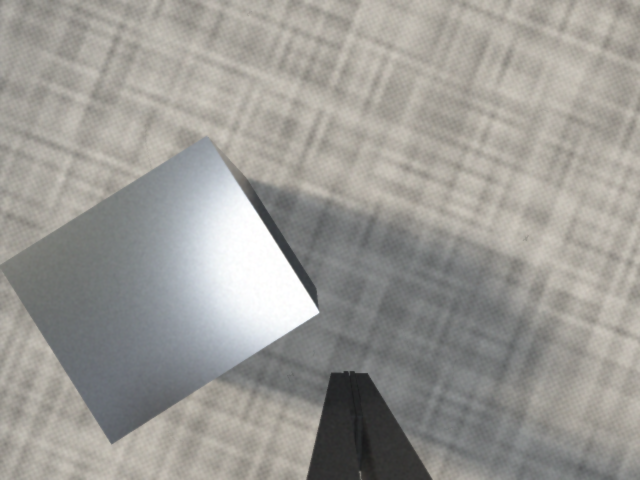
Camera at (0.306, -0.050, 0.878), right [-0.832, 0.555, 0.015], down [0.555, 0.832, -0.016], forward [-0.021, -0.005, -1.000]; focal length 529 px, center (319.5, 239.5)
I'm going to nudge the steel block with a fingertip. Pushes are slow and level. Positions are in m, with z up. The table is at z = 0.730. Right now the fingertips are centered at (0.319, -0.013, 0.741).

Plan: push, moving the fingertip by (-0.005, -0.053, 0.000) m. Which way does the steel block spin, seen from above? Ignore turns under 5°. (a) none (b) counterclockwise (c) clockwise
b

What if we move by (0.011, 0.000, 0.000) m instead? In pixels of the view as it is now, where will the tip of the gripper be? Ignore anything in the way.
(312, 418)
